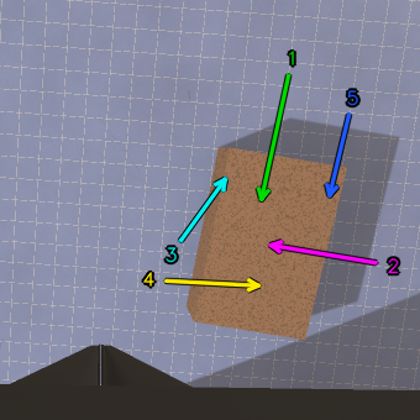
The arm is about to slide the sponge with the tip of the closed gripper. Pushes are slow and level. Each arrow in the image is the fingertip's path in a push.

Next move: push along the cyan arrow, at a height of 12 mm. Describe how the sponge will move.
It slides, and turns clockwise by about 15° (seen from above).

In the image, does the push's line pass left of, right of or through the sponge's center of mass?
Left of it

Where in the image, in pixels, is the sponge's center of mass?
[260, 241]

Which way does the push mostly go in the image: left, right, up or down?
up

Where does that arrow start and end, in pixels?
From [180, 240] to [225, 179]
